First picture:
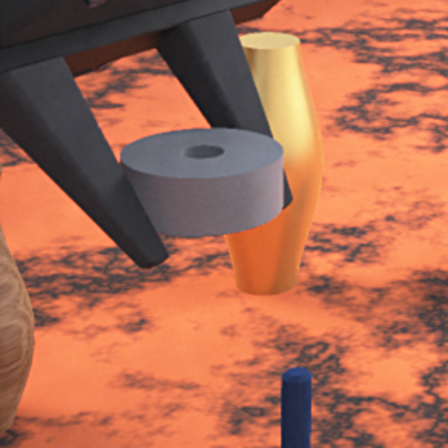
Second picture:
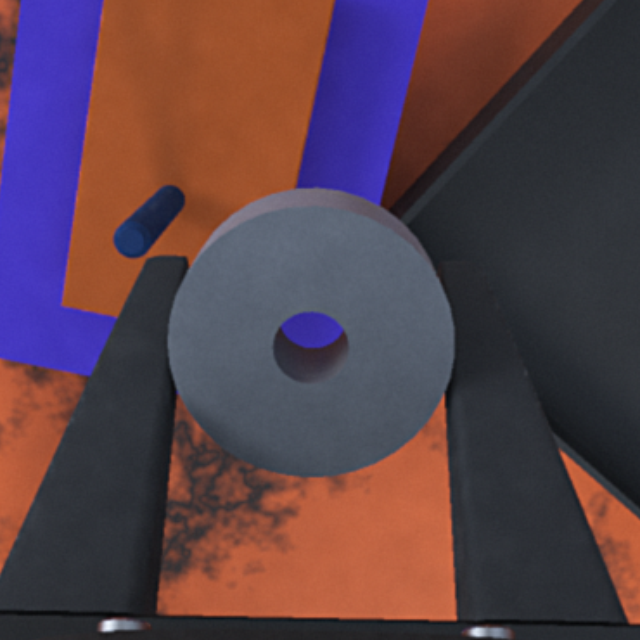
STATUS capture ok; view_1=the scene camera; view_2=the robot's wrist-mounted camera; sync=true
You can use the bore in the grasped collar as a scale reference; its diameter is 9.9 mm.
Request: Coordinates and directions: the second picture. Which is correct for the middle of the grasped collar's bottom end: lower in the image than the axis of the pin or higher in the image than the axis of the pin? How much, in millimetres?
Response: Higher, 1.8 mm
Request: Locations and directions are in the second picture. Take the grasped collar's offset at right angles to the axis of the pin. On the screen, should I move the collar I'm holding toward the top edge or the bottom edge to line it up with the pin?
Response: bottom
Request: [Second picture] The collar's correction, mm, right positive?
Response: -38.0 mm
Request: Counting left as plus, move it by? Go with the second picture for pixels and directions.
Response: 38.0 mm
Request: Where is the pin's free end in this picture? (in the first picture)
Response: [296, 371]
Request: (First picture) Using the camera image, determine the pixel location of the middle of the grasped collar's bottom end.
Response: [202, 208]
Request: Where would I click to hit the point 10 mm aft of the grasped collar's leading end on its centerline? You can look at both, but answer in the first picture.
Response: [202, 168]
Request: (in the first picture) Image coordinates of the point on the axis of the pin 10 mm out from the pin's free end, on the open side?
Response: [297, 336]
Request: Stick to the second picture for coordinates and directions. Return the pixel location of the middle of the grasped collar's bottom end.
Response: [312, 315]
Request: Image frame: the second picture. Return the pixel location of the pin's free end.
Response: [131, 241]
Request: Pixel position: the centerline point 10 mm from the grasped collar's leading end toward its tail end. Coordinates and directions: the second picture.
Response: [311, 337]
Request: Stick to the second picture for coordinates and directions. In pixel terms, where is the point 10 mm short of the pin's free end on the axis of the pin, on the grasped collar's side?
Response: [120, 252]
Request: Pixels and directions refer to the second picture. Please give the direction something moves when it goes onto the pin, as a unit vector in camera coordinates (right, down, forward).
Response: [0.00, -0.29, 0.96]
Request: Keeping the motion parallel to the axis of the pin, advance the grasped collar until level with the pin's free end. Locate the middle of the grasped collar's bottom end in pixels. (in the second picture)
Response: [314, 233]
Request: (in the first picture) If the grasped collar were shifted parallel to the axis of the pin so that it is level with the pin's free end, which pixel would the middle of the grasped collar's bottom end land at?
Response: [202, 433]
